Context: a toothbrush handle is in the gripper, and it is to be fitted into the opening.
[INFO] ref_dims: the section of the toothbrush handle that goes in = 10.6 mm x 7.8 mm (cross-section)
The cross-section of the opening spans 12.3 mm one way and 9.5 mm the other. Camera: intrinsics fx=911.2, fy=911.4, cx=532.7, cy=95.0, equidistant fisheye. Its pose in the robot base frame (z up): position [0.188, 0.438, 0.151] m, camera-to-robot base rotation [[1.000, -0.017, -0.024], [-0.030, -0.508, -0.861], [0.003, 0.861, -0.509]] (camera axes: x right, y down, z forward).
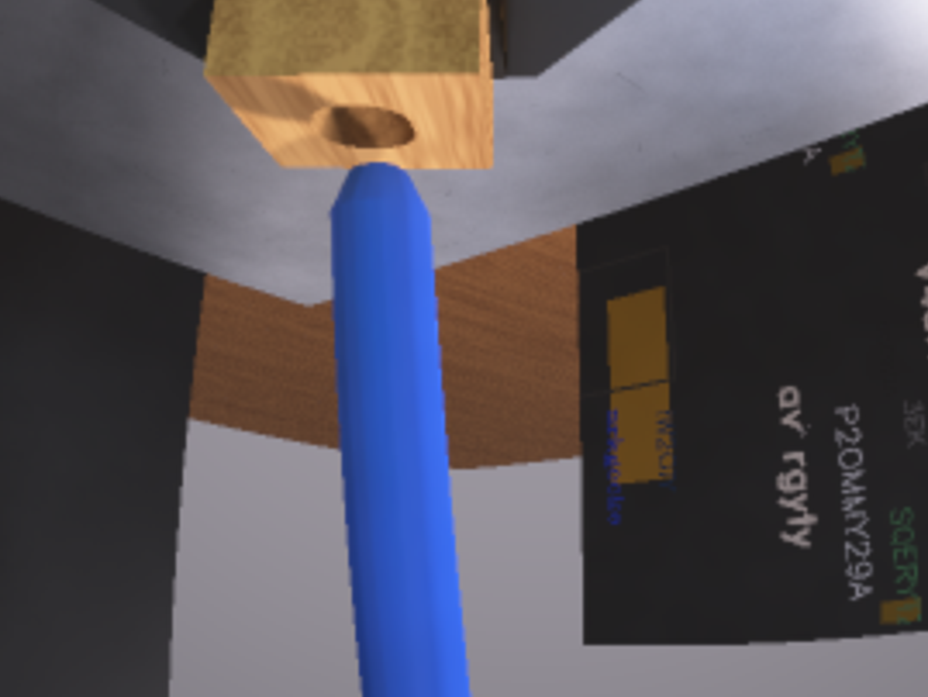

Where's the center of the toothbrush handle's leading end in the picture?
(379, 173)

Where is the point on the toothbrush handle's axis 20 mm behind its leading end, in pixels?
(390, 391)

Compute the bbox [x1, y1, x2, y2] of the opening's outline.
[311, 105, 415, 148]

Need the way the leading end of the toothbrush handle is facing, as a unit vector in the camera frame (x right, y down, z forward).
[-0.09, -0.92, 0.39]

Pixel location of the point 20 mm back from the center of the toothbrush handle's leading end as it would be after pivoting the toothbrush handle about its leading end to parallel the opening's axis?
(370, 392)

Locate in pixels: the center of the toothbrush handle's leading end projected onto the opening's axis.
(361, 174)

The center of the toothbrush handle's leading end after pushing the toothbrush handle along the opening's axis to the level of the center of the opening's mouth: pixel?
(381, 126)

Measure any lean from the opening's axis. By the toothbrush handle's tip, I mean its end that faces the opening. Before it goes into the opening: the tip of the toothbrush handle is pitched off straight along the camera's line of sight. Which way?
Away from the lens

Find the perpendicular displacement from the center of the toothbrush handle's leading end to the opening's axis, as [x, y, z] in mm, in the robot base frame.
[-1.8, -0.4, -0.1]

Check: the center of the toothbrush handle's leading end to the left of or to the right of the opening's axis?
Right

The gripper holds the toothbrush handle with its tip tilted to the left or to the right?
The tip is tilted to the left.

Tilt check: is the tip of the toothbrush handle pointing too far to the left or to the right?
left

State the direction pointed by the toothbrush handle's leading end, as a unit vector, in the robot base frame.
[-0.09, 0.13, -0.99]

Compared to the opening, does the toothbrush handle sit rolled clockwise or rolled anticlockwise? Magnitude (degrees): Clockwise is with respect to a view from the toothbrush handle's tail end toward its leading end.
18° anticlockwise

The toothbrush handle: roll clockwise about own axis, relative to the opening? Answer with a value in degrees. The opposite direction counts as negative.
-18

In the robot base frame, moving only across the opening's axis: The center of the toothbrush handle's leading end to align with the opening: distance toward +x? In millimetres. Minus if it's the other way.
-1.8

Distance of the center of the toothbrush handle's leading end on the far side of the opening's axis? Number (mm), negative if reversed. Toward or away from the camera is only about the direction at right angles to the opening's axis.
-0.7

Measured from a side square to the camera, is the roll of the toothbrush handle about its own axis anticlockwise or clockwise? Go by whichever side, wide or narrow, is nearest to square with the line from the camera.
Anticlockwise
